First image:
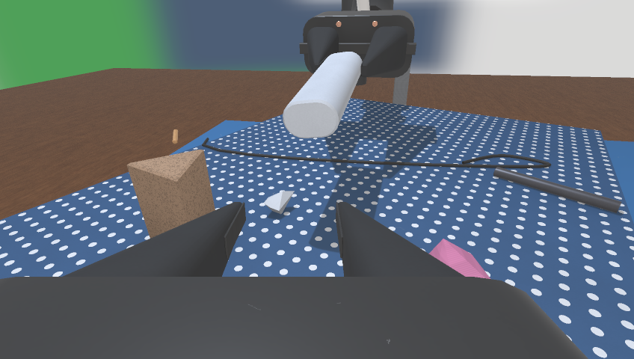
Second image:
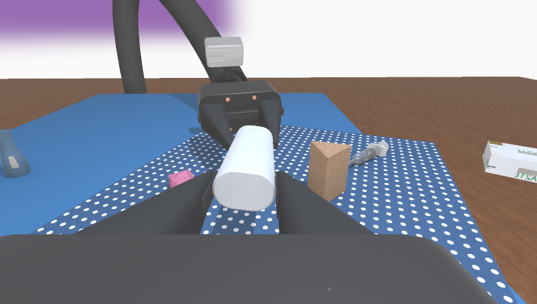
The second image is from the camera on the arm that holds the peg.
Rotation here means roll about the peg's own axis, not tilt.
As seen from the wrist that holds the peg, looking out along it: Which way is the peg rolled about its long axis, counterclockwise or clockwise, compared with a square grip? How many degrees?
Clockwise, 8°

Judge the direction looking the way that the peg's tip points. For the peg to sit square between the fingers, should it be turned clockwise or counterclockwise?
Counterclockwise

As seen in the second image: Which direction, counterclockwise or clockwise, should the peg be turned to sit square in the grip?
Counterclockwise

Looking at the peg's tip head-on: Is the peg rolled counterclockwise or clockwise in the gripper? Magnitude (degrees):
Counterclockwise, 8°
